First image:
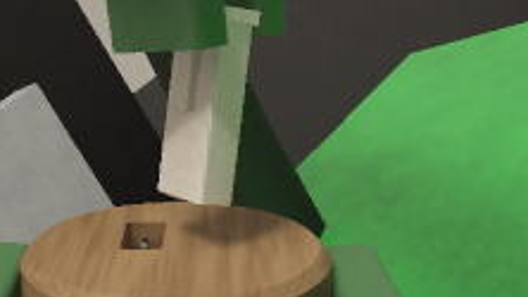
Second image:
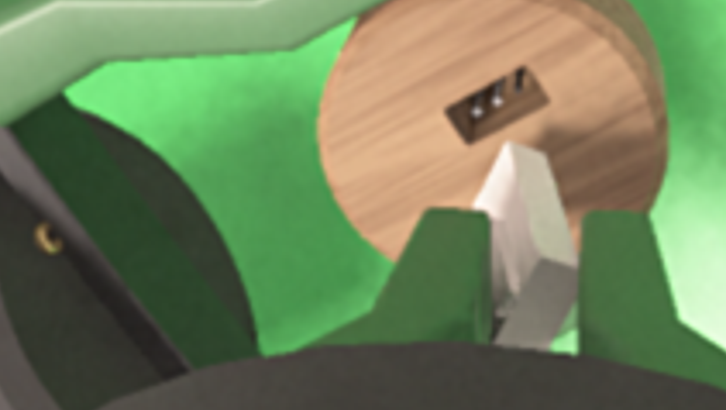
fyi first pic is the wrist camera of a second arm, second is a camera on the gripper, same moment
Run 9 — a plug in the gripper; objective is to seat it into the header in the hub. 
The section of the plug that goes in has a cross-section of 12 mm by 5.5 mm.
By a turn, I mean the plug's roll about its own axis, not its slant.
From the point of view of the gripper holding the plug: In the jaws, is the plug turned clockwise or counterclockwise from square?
Clockwise
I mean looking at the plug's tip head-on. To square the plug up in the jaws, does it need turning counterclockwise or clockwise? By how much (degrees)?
26° clockwise
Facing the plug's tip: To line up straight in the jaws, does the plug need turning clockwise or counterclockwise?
Clockwise
